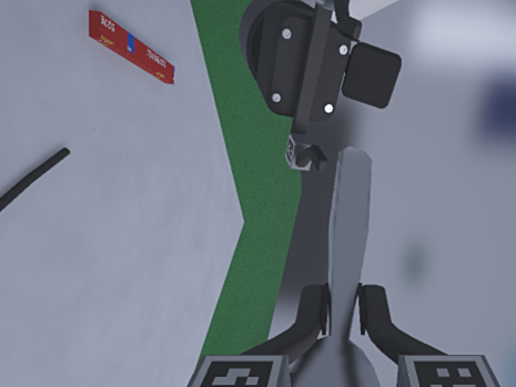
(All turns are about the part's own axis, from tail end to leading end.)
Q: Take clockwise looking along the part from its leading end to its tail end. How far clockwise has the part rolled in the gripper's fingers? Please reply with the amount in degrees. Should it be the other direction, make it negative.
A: -17
